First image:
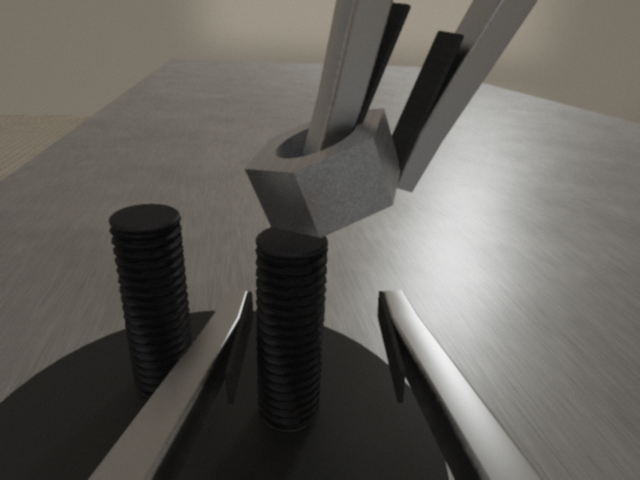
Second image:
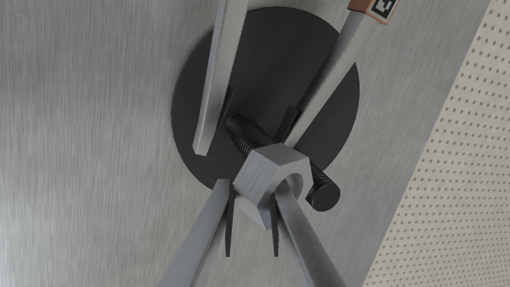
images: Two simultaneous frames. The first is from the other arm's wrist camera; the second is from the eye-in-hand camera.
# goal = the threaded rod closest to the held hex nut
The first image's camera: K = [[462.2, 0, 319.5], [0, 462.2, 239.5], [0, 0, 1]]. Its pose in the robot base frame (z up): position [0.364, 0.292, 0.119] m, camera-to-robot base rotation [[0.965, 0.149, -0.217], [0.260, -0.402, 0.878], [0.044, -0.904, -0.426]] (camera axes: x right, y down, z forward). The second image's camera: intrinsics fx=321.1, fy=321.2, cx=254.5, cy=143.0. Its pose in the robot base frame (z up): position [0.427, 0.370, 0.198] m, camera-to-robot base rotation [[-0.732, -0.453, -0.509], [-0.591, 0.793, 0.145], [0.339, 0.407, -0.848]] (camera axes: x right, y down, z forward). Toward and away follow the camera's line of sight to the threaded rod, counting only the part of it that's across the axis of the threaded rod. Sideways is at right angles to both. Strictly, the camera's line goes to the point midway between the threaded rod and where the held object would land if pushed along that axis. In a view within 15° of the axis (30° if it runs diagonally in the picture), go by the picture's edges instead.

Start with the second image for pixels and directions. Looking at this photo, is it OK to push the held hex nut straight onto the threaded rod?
No. Swing the held hex nut's rear end 16° to the left and 16° toward the viewer, pivoting on its leading end. Shift the held hex nut 7.6 mm to the right and 8.5 mm away from the viewer. Then slide it straight on.
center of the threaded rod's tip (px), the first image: [292, 238]
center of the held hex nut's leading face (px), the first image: [337, 198]
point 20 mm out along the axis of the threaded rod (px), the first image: [293, 164]
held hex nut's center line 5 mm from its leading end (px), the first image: [330, 181]
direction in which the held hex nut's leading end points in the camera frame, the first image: [0.33, 0.81, 0.48]
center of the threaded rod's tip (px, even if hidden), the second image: [273, 167]
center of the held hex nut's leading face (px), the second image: [261, 176]
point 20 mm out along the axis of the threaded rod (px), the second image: [290, 187]
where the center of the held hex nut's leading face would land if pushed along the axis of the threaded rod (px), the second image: [253, 165]
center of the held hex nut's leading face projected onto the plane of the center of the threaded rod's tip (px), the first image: [334, 237]
